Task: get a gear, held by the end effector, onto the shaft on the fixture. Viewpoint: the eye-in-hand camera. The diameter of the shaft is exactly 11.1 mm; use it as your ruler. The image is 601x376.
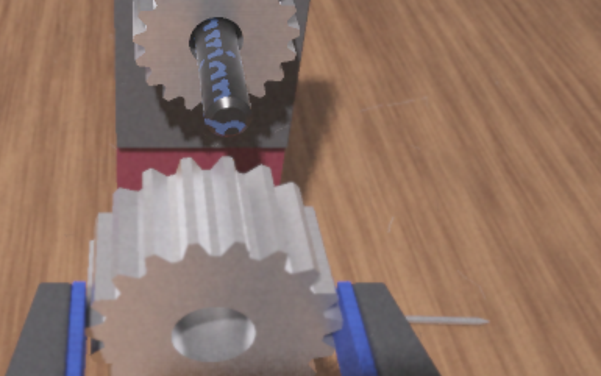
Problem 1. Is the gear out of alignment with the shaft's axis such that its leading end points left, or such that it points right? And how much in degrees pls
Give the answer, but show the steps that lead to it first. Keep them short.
Leading end at x=204, y=248
20 mm back along its center line: x=212, y=326
If it were straight, that would be at x=212, y=326
The difference has a component of 0.0 px left
At about 5.77 px/mm, that's 0.0 / 5.77 = 0.0 mm
Its tail end leans asin(0.0 / 20) = 0° that way
Answer: 0°

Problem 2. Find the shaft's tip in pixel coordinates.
x=229, y=121

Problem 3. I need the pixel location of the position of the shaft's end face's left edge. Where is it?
x=212, y=123

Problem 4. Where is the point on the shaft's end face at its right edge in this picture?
x=246, y=118

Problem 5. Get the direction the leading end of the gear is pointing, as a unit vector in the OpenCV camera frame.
[0.00, -0.65, 0.76]

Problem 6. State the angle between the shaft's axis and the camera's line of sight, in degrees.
35°

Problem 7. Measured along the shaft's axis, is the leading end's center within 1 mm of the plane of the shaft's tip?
No

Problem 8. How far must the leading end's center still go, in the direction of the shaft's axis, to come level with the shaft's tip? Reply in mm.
41.2 mm

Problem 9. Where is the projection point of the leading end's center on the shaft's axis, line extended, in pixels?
x=248, y=242

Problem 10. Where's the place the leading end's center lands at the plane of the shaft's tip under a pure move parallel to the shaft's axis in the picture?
x=192, y=126

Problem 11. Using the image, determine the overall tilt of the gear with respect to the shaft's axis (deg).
0°
